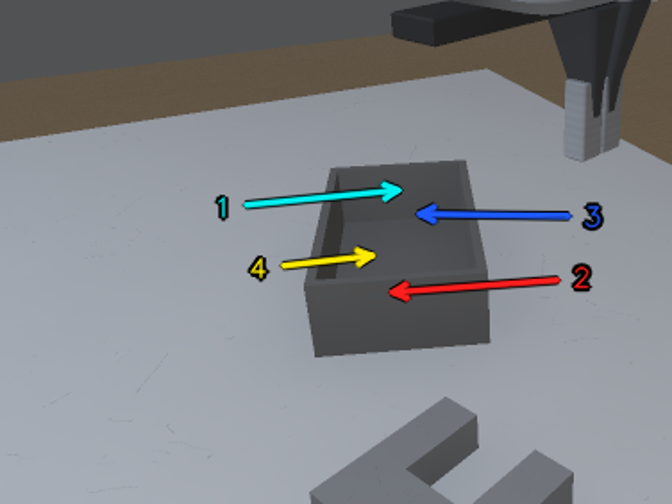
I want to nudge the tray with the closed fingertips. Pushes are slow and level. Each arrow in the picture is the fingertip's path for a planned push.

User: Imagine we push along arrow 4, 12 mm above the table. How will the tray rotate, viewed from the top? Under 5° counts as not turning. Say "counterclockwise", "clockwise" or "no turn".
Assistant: no turn
